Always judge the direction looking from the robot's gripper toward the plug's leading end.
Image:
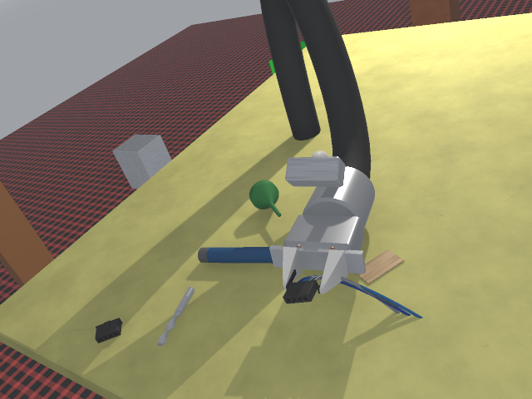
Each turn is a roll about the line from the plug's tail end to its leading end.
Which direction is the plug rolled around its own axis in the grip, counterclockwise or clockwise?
Clockwise
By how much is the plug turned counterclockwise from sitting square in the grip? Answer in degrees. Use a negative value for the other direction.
-17
